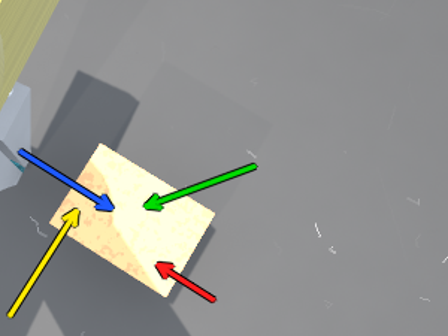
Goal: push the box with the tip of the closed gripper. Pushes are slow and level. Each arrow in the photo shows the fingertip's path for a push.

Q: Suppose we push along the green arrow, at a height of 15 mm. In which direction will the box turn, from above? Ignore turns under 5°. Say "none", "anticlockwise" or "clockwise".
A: none
